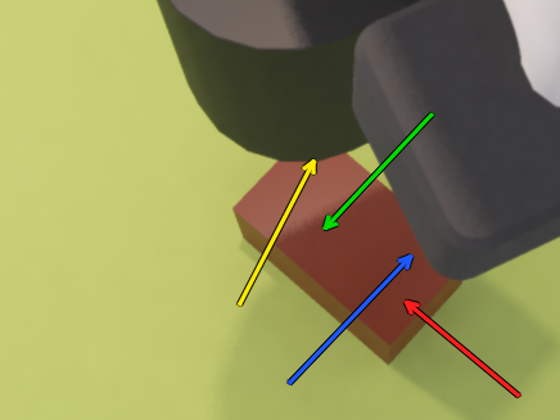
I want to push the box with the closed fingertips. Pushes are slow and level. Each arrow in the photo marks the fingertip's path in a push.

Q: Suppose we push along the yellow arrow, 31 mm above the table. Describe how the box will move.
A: It slides, and turns clockwise by about 50° (seen from above).
